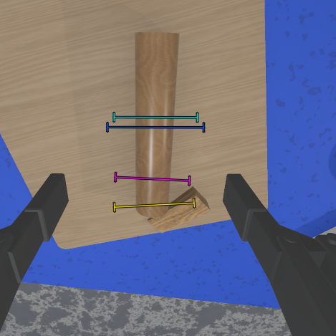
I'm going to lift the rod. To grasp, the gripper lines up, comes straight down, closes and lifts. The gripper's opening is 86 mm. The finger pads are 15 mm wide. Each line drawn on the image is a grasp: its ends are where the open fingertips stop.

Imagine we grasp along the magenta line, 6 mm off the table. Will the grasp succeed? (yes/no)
yes
